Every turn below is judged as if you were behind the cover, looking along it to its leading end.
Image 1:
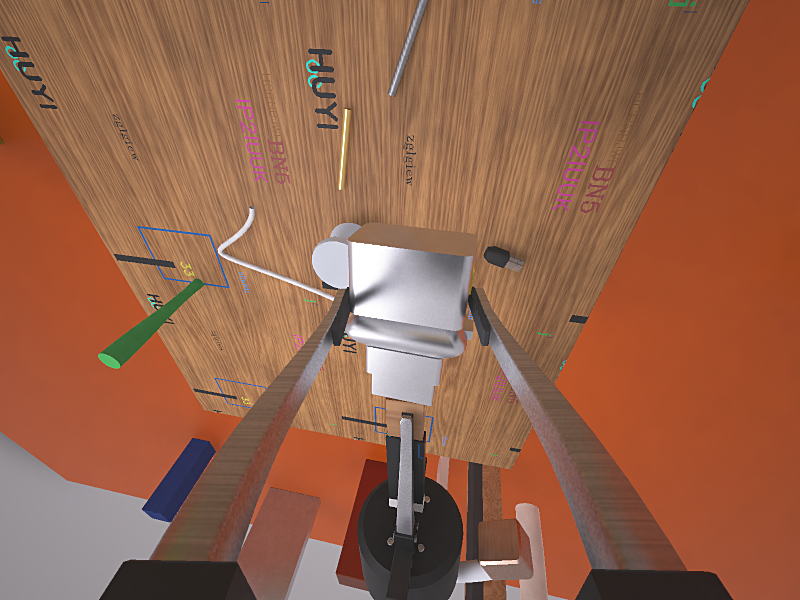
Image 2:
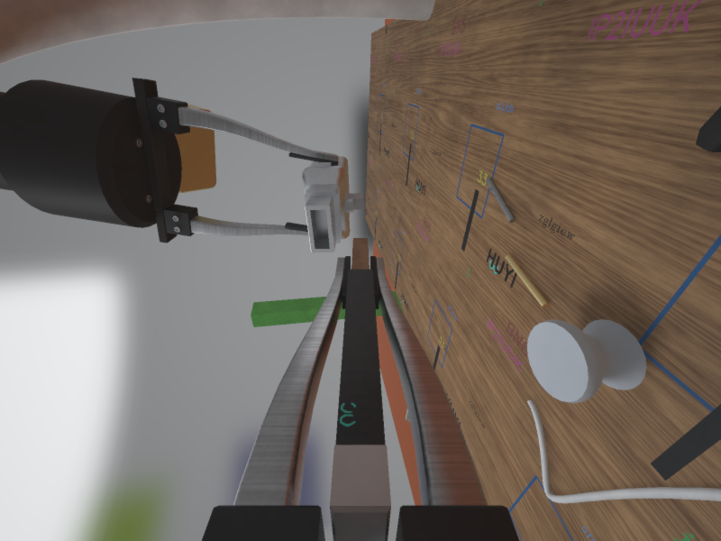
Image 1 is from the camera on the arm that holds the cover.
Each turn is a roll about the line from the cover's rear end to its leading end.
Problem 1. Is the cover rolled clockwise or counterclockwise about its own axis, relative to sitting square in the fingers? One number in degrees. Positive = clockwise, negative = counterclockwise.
12
